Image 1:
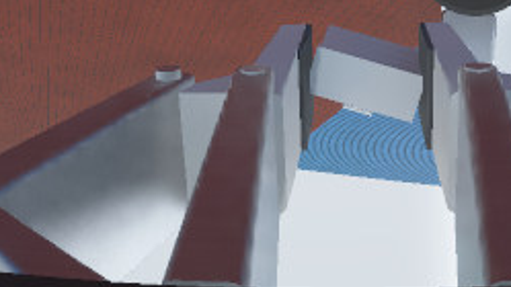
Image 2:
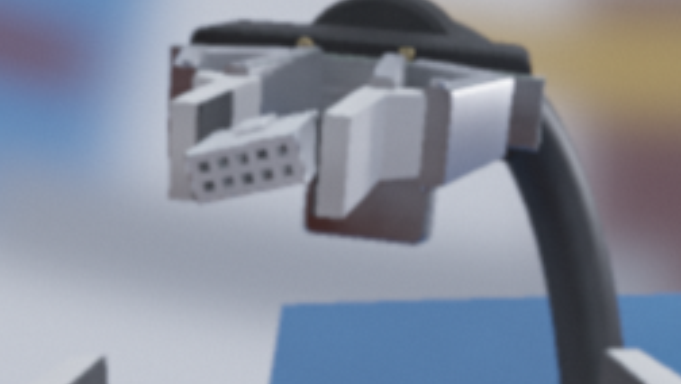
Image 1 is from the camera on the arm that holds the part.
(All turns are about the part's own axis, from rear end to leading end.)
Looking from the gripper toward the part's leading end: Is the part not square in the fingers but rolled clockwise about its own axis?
yes

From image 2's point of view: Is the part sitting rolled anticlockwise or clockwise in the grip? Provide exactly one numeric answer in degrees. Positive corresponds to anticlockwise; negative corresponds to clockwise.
17

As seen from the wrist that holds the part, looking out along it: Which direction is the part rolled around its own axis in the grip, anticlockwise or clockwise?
clockwise

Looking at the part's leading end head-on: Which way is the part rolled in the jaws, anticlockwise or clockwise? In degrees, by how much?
17° anticlockwise
